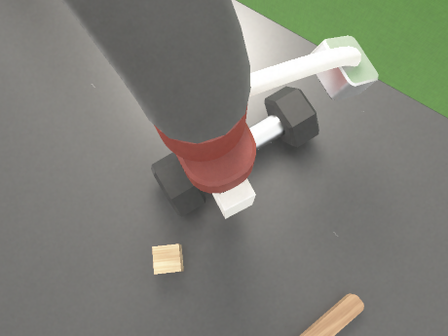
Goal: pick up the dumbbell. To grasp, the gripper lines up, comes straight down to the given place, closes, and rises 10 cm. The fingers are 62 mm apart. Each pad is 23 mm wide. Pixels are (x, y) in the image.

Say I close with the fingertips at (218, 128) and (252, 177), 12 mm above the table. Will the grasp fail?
No
